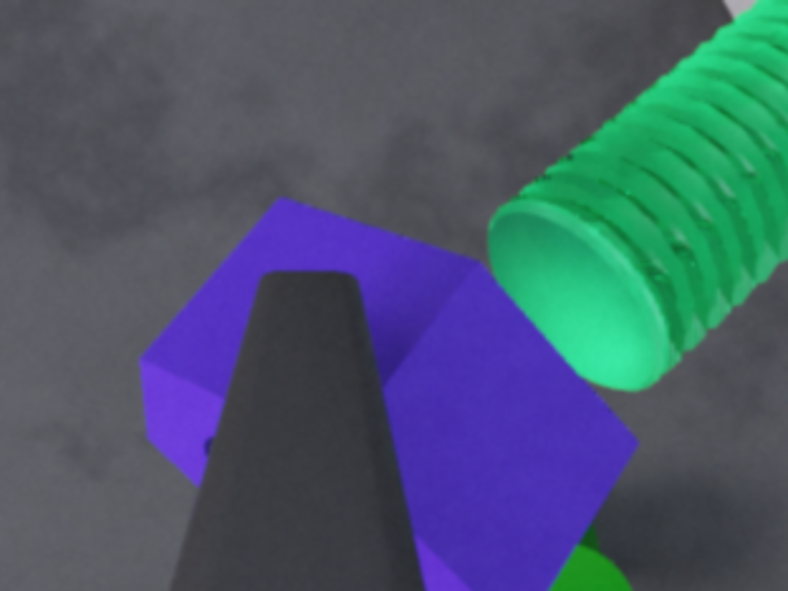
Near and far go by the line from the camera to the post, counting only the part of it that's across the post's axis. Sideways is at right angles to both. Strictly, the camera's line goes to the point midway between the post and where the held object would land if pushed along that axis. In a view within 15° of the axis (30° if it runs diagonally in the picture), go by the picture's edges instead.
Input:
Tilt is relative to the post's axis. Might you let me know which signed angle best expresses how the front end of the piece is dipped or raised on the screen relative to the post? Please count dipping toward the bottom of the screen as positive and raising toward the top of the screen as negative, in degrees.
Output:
-12.4°
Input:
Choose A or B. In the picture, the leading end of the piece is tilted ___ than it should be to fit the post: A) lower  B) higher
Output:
B
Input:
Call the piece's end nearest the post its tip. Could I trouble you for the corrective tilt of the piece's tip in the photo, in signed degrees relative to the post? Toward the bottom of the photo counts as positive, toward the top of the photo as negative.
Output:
+12.4°
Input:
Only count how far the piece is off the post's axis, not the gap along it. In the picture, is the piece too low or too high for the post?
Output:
It's too high in the picture.
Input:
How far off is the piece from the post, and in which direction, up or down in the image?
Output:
3.6 mm up
